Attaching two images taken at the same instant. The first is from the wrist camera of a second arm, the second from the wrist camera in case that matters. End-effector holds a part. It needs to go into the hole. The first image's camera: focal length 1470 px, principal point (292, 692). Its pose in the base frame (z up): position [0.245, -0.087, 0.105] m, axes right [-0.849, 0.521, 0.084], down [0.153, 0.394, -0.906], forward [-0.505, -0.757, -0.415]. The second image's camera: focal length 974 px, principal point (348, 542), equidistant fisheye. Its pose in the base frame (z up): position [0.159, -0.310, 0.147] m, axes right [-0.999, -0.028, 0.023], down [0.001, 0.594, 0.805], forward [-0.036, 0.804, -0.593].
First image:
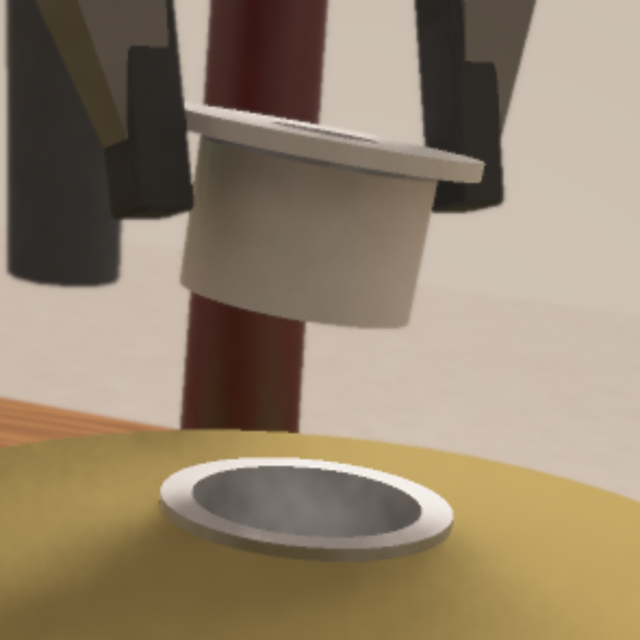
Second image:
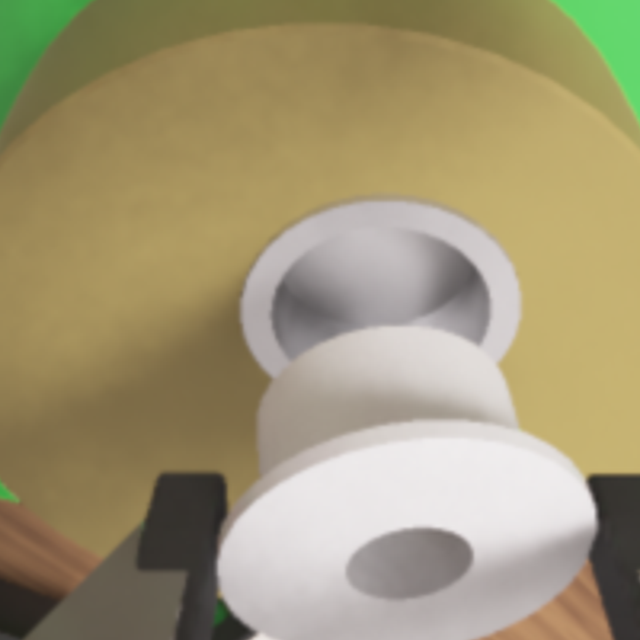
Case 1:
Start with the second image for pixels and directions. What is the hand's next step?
Swing the part's back end 5° left, pivoting on its leading end. Shift the part 0.6 mm right and 4.9 mm to the far side. Then push it straight in.
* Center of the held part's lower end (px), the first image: (294, 301)
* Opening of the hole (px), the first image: (307, 499)
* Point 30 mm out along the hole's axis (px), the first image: (330, 242)
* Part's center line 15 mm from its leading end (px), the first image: (317, 166)
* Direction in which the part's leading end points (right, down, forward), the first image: [-0.17, 0.91, 0.39]
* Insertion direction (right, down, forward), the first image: [-0.08, 0.91, 0.41]
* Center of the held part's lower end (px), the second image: (383, 419)
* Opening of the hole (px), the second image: (381, 316)
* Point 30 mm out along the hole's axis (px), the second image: (394, 501)
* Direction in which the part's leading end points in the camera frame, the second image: [-0.11, -0.82, 0.57]
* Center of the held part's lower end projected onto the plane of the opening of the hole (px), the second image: (375, 287)
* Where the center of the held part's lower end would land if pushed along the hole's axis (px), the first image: (279, 488)

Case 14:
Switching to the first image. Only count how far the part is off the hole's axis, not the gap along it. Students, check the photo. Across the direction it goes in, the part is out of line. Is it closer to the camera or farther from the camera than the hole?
Farther
